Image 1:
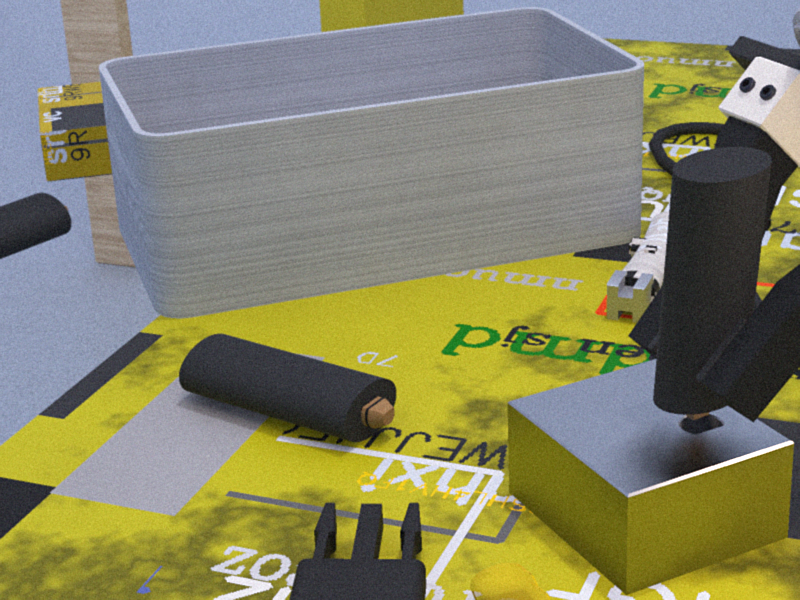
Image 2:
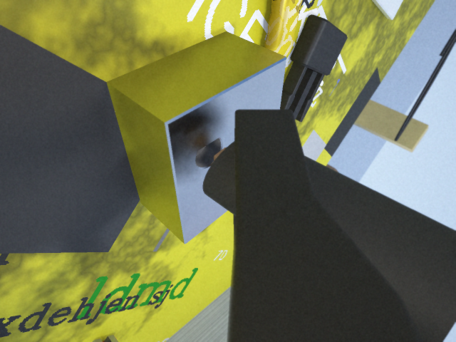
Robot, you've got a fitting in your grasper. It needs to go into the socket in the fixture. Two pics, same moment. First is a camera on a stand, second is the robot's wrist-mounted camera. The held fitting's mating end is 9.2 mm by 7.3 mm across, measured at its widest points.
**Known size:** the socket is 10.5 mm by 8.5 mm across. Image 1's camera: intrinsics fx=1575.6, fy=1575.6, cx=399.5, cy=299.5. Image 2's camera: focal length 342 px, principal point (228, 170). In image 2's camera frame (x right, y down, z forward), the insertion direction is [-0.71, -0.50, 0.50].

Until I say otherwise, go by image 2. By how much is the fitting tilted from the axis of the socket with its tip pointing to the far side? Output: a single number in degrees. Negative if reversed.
4
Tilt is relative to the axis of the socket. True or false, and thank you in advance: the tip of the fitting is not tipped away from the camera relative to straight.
False
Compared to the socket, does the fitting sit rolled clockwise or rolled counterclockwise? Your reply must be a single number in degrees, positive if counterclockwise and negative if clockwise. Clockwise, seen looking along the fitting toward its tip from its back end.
5
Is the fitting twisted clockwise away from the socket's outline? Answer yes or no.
No
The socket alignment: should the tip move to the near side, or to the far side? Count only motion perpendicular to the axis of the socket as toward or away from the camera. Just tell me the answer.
near side
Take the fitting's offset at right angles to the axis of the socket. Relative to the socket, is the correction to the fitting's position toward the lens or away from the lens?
Toward the lens
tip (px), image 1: (696, 414)
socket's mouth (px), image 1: (701, 423)
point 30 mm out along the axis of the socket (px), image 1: (705, 313)
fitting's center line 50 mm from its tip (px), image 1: (715, 230)
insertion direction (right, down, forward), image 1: [0.05, 0.91, 0.41]
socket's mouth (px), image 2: (209, 153)
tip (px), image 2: (220, 155)
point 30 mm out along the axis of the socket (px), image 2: (288, 208)
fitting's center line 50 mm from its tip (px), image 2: (379, 250)
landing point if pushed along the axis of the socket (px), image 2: (213, 150)
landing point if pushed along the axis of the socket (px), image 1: (696, 425)
